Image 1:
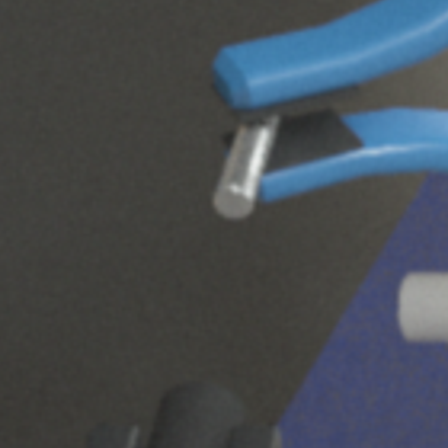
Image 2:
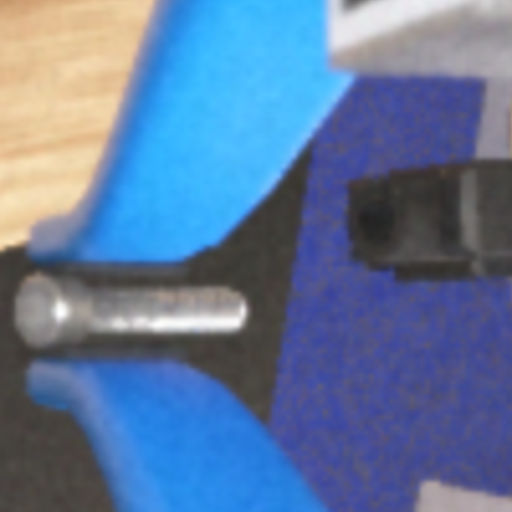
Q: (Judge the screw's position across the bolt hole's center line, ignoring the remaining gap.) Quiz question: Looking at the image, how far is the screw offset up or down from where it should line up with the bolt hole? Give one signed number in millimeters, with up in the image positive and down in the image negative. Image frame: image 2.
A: -10.5 mm
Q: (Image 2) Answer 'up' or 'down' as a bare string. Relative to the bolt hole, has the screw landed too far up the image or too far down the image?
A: down
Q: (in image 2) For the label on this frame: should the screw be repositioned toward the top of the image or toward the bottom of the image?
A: Top
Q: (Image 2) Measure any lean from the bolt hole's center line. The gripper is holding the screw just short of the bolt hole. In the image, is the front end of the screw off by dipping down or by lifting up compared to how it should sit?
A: down
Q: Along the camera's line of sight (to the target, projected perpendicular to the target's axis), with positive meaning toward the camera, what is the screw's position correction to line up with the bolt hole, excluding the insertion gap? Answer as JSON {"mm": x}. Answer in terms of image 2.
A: {"mm": -0.6}
